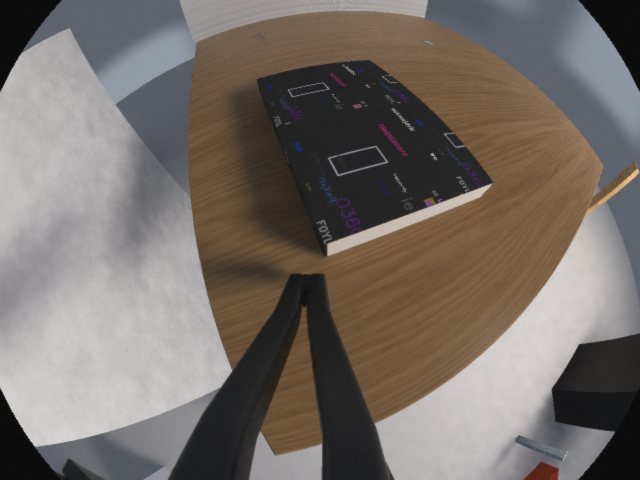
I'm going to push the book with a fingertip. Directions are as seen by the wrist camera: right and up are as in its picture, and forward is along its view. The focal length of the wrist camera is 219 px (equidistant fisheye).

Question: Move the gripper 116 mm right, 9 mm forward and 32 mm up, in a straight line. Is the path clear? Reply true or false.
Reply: true

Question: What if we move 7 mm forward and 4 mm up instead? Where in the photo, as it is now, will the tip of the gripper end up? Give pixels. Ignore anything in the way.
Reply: [308, 273]

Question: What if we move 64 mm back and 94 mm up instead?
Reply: [301, 30]

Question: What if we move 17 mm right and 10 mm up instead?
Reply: [339, 263]
